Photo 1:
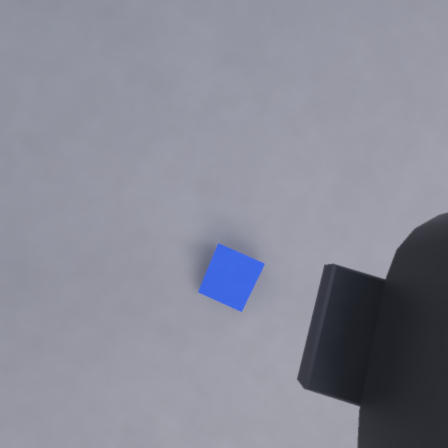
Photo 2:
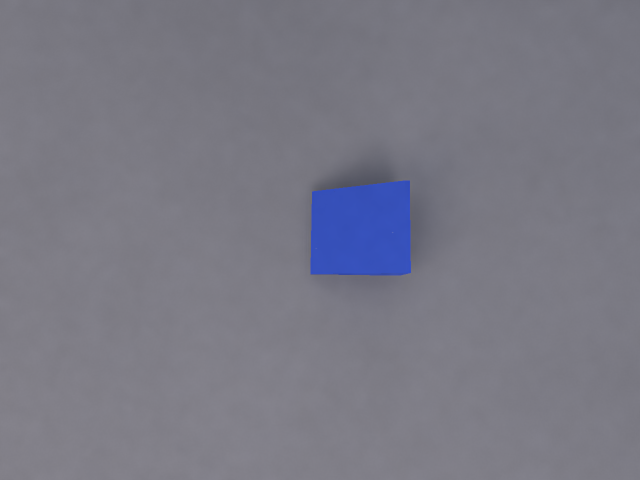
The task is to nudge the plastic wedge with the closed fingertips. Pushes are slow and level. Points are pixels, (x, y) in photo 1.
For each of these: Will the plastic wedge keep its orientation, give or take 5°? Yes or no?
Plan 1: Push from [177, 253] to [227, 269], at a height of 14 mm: Yes
